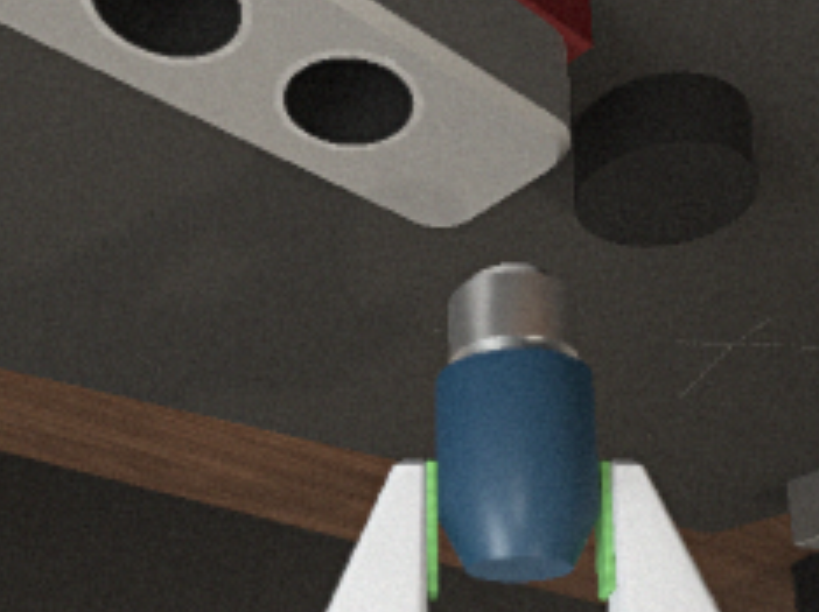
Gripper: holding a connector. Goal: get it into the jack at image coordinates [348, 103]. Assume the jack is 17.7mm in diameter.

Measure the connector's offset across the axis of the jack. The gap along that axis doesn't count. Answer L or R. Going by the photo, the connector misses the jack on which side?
R

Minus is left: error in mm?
21.9 mm

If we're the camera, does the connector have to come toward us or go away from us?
toward us

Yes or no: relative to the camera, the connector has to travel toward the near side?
Yes

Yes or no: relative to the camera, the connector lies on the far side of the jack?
Yes
